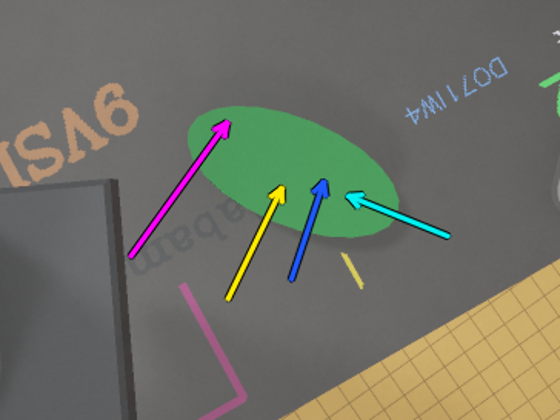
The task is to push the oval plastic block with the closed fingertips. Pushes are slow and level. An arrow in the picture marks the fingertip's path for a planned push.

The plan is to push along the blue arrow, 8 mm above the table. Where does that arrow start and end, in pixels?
From [291, 279] to [323, 182]

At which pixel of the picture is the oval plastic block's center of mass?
[289, 172]

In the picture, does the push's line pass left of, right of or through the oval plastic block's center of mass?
Right of it

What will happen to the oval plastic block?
It slides, and turns counterclockwise by about 30° (seen from above).
